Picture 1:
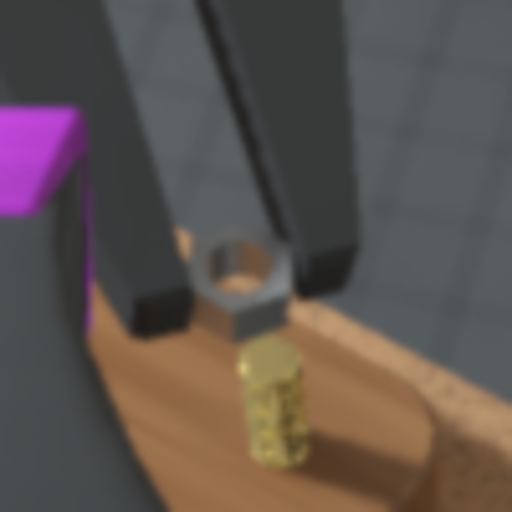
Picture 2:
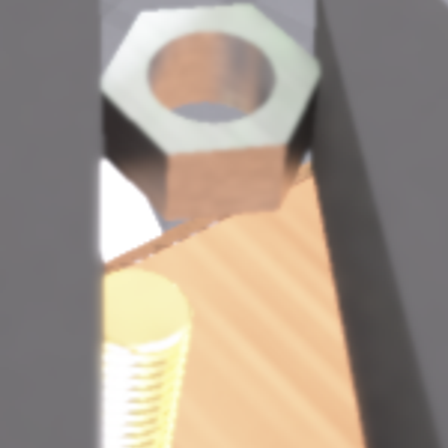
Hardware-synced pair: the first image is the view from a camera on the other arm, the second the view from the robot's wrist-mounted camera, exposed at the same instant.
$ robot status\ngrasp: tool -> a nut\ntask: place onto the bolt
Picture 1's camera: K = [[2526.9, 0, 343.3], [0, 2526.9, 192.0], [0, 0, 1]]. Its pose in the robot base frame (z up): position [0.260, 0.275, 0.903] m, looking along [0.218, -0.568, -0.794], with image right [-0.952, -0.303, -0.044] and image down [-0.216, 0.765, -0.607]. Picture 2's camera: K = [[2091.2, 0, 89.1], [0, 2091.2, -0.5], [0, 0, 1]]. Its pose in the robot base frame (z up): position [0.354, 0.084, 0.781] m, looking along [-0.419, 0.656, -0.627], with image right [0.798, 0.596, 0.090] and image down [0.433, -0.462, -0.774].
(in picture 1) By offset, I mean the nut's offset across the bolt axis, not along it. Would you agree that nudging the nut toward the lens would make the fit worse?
Yes
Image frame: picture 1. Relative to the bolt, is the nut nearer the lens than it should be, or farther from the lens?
Nearer
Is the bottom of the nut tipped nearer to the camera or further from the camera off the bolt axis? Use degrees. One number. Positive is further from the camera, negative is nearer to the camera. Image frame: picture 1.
-5
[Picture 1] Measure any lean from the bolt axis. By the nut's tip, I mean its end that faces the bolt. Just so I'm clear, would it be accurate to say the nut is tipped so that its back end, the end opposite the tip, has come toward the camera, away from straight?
No
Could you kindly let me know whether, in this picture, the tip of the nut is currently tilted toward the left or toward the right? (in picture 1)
The tip is tilted toward the left.
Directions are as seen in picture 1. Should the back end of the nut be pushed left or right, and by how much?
Left, 4°
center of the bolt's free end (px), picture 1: (269, 358)
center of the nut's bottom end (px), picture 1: (239, 302)
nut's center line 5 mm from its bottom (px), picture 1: (238, 266)
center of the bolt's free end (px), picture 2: (137, 307)
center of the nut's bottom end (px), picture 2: (207, 147)
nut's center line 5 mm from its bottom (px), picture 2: (211, 77)
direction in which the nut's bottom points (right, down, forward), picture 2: [0.00, 0.73, 0.69]
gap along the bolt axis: 11 mm
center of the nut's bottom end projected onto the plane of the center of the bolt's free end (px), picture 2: (180, 302)
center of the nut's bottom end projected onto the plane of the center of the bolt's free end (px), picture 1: (248, 370)
